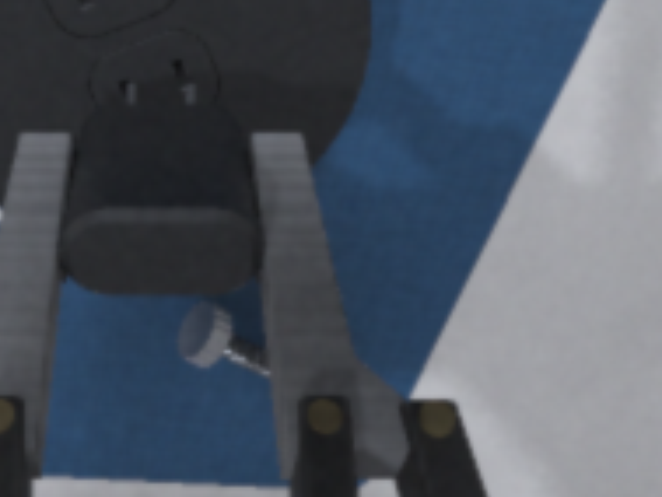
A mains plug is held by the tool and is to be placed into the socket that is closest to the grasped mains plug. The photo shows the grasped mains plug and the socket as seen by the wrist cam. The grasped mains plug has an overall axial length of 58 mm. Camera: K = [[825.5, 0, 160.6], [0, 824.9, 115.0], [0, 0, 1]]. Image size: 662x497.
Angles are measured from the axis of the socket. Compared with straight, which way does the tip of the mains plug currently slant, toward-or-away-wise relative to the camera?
Away from the camera

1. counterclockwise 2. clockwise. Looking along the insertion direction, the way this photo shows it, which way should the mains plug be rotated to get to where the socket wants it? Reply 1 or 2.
1

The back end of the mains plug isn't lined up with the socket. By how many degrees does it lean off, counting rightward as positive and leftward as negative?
-4.7°

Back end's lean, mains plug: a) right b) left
b

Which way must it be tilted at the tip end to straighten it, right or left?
left

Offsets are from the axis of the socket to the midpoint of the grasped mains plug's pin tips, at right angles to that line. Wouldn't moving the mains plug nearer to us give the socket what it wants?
Yes

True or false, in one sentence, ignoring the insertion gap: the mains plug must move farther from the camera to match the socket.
False, it must not move farther from the camera.

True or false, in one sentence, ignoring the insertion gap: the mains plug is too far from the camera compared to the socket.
True, it is too far from the camera.
